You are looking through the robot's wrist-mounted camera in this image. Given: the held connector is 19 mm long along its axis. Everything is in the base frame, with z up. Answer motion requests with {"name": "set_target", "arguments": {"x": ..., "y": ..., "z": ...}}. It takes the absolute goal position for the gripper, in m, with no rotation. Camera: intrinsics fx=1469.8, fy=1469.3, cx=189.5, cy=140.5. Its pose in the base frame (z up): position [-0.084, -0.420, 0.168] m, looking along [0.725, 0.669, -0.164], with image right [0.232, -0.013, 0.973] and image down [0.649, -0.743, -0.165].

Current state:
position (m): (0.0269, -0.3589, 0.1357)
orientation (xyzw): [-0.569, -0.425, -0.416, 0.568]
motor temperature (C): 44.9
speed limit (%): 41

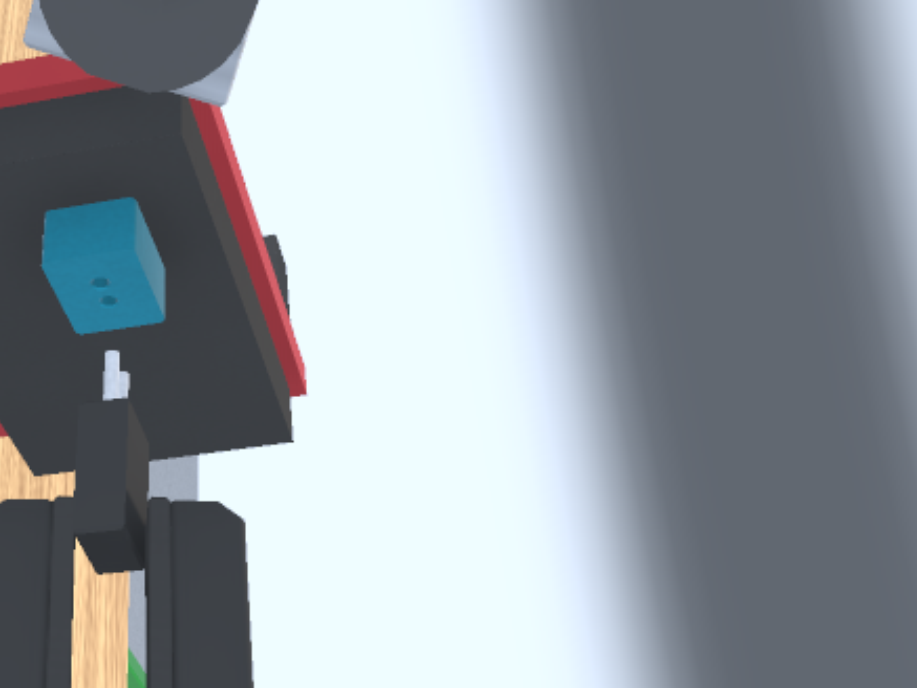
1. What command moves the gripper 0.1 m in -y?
{"name": "set_target", "arguments": {"x": 0.0269, "y": -0.4589, "z": 0.1357}}
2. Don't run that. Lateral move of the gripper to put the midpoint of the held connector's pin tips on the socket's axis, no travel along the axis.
{"name": "set_target", "arguments": {"x": 0.0424, "y": -0.3589, "z": 0.1295}}
